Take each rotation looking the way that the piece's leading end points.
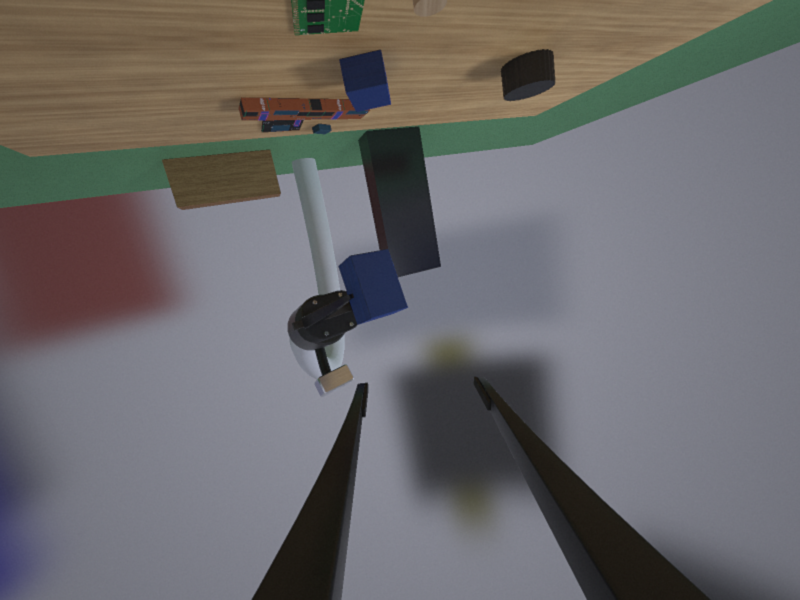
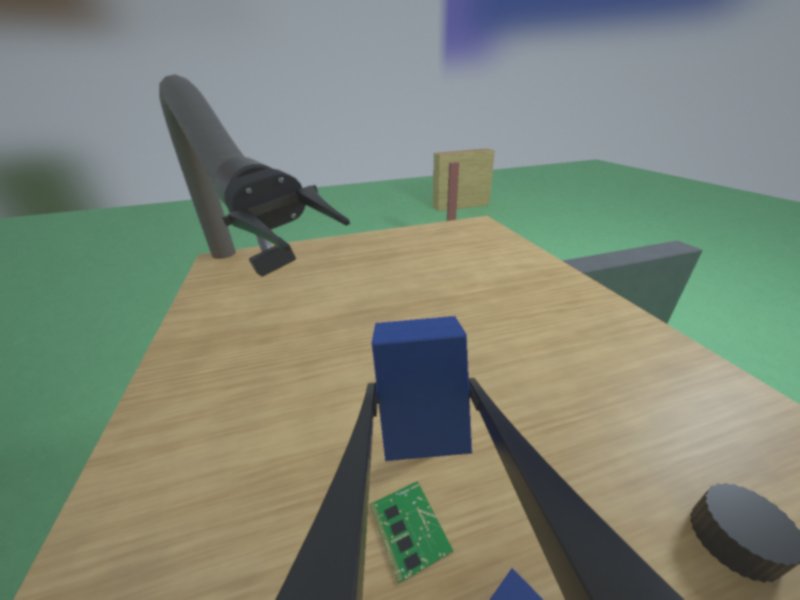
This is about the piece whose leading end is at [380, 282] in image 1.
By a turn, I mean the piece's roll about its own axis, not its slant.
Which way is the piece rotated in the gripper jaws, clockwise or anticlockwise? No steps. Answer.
anticlockwise
